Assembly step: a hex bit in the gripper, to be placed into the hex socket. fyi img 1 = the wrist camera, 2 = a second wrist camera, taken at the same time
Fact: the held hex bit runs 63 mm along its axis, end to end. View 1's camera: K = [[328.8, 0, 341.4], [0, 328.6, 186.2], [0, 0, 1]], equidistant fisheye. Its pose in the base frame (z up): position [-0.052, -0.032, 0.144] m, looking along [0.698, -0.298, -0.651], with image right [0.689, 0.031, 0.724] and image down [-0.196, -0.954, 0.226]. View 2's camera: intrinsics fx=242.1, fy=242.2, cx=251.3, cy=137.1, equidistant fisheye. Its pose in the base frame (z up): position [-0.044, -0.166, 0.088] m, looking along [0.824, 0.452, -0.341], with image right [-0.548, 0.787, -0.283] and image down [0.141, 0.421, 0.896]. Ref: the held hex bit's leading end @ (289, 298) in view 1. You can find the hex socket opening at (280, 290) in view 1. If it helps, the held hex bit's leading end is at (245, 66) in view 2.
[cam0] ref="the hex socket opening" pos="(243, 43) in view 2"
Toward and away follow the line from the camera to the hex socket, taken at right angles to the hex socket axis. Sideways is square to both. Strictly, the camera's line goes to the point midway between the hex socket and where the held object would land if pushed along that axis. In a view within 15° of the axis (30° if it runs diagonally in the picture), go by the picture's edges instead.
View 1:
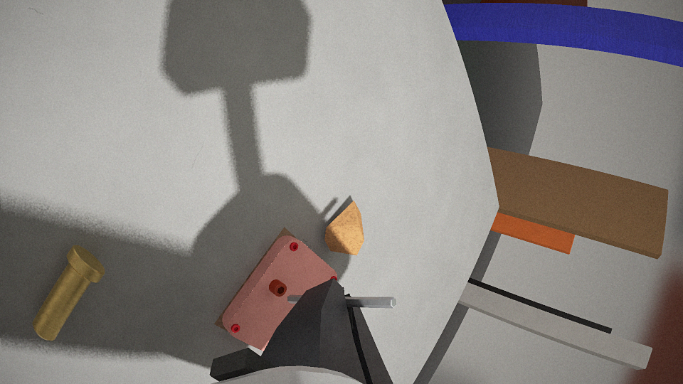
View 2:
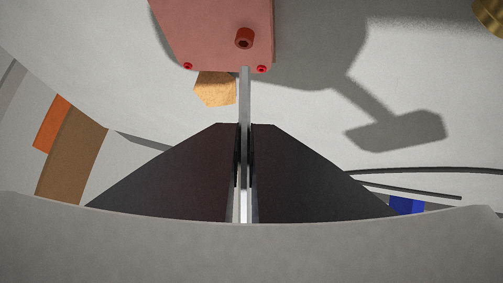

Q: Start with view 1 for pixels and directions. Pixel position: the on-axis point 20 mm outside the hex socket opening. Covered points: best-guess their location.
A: (301, 304)
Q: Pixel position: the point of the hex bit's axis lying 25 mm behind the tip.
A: (324, 300)
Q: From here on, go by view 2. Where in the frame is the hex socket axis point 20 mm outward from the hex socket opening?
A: (235, 79)
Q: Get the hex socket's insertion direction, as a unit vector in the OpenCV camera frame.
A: [0.15, -0.92, 0.36]
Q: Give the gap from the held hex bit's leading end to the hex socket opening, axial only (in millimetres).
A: 13.8
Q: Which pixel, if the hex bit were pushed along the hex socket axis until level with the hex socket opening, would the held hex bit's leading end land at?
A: (250, 42)
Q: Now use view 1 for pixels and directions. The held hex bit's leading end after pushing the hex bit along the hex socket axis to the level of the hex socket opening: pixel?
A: (276, 289)
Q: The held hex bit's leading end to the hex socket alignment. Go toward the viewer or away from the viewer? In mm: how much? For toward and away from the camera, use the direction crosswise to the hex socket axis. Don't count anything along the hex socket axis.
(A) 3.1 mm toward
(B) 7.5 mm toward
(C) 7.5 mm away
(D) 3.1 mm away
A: D
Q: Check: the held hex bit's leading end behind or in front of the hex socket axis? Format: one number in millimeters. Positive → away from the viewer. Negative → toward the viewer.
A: -3.1
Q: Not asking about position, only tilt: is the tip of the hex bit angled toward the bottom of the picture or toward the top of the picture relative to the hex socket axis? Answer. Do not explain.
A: down
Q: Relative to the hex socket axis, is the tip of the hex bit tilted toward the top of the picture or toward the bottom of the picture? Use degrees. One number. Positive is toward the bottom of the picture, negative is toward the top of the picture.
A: 20
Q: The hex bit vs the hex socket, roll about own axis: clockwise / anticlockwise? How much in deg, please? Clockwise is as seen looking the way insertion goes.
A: Can't tell exactly from this view: probably between 29° clockwise and 0°. I'd look again from closer, or from another side.
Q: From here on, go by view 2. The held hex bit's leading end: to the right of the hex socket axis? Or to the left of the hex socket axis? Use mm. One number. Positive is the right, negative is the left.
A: 2.8
